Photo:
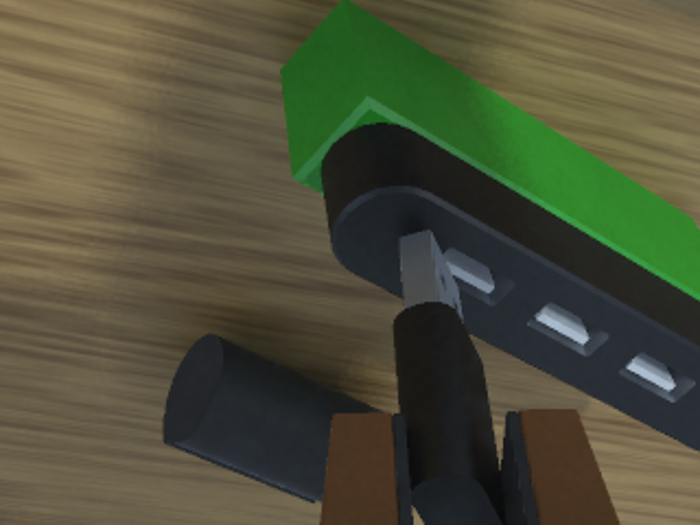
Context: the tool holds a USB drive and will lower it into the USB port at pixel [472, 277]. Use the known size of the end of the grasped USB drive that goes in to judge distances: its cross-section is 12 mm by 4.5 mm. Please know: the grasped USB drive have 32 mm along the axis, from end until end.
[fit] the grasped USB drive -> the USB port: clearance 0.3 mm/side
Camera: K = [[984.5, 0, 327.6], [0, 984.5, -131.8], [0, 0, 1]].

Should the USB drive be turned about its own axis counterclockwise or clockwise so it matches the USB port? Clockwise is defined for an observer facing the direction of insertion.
counterclockwise
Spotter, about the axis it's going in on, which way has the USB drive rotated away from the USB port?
Clockwise
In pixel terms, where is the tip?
(428, 262)
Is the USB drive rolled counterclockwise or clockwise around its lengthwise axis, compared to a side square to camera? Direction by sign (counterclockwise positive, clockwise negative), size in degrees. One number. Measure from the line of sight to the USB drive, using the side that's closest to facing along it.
13.7
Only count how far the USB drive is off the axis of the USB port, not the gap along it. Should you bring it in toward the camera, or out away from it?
Out away from it
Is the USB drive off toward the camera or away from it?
toward
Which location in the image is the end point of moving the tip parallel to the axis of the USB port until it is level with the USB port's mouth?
(426, 254)
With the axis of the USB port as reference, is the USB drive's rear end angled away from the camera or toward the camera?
away
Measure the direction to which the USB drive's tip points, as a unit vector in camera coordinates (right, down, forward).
[-0.01, -0.46, 0.89]
